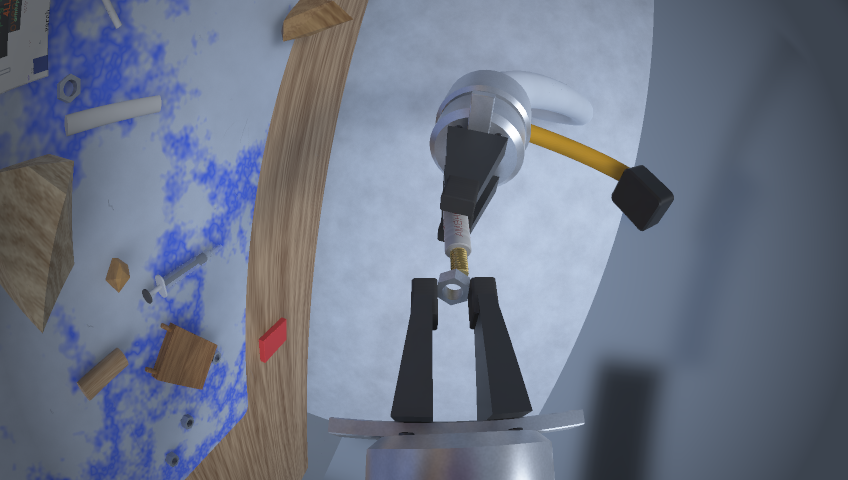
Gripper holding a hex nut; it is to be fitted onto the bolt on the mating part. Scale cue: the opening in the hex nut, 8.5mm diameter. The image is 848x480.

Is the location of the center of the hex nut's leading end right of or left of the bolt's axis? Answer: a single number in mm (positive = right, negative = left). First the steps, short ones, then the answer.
Leading end at [454, 282], bolt at [459, 274]
Gap along the axis ≈ 3.7 mm
Pushed straight on, it lands at [453, 274]
Its miss has a component of 6.1 px left
Scale that way ≈ 2.3 px/mm
Offset = 6.1 / 2.3 = 2.7 mm
So: -2.7

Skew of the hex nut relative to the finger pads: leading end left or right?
right

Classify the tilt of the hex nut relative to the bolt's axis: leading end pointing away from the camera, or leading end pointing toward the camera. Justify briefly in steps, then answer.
If it were straight, the hex nut would be seen about 58° from end-on
It's seen about 38° from end-on
Its back end leans 58 - 38 = 20° toward the camera, so its leading end points away from the camera
So: away
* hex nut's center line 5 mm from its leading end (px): [453, 289]
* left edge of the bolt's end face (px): [451, 275]
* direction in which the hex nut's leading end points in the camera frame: [0.17, -0.52, 0.83]
